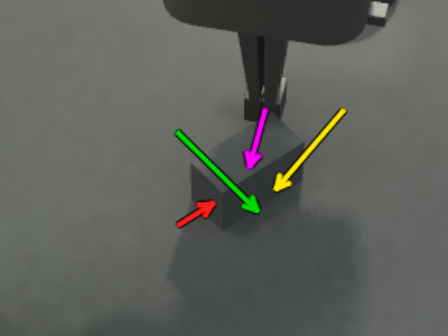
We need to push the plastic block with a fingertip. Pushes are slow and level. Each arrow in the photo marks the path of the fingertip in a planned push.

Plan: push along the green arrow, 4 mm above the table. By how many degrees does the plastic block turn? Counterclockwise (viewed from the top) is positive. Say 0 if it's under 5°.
41
